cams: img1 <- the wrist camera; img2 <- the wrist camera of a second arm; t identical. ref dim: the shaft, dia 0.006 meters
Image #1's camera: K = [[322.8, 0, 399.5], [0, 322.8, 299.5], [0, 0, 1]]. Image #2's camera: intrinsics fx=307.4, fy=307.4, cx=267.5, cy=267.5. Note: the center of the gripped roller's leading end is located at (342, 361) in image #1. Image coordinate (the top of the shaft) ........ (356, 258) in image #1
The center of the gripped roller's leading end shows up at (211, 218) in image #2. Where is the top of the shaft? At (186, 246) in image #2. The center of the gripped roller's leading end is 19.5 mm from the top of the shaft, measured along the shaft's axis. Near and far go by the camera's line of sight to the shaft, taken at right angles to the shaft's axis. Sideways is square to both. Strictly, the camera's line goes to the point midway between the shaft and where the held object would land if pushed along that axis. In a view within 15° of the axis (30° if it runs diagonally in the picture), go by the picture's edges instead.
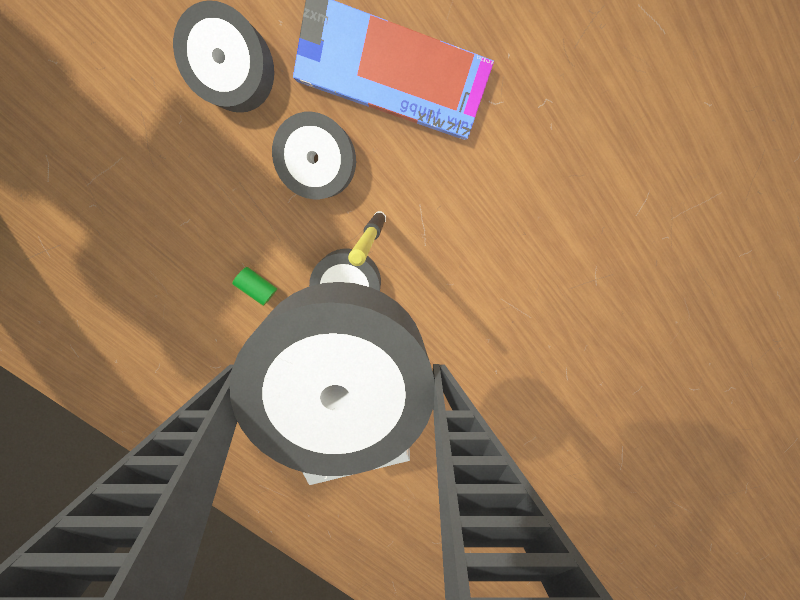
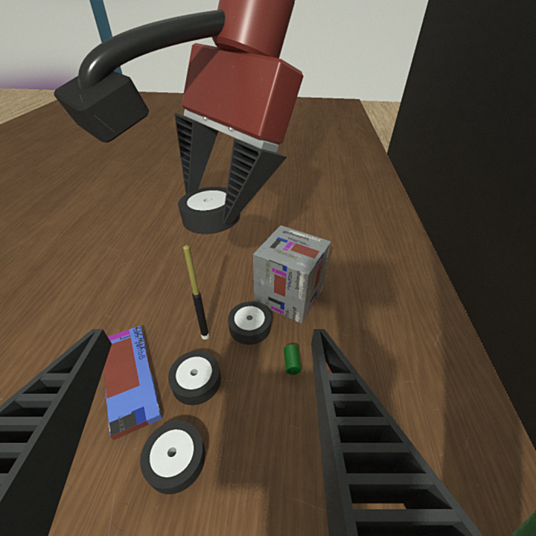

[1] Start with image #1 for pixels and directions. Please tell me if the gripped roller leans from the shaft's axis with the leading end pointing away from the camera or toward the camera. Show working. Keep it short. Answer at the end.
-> Leading end at (342, 361)
10 mm back along its center line: (339, 378)
If it were straight, that would be at (336, 379)
The difference has a component of 1.4 px toward the camera
At about 2.93 px/mm, that's 1.4 / 2.93 = 0.5 mm
Its back end leans asin(0.5 / 10) = 3° that way, so its leading end points away from the camera
=> Away

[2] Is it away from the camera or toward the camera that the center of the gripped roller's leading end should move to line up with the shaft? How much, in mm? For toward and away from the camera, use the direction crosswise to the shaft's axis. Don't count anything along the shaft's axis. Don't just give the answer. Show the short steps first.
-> Image #1: leading end at (342, 361), shaft at (356, 258)
Image #2: leading end at (211, 218), shaft at (186, 246)
Let g be the gap along the axis, d the offset away from image #1's camera, and s the offset to the right in image #1
s ≈ 8.2 mm
In image #1 it looks 30.9 mm out along the axis: 0.25 g + 0.96 d - 0.14 s = 30.9
In image #2 it looks 21.1 mm out along the axis: 0.8 g + 0.02 d + 0.6 s = 21.1
Solving: g = 19.5 mm, d = 28.3 mm
=> 28.3 mm toward
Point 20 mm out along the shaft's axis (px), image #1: (348, 273)
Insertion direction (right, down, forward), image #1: [0.00, -0.34, 0.94]
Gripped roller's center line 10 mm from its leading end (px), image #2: (209, 209)
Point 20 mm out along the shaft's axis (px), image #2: (182, 228)
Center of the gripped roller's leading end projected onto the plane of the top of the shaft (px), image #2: (214, 235)
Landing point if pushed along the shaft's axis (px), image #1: (350, 334)
